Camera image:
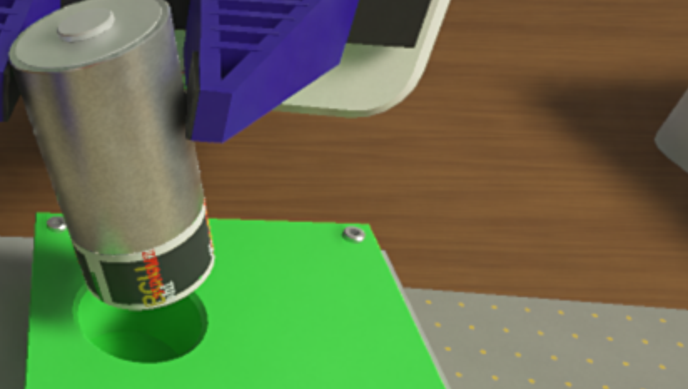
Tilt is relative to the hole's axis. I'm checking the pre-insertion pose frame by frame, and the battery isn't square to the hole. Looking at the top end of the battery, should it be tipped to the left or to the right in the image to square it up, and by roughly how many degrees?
To the right, about 18°
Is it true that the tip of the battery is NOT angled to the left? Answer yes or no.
yes
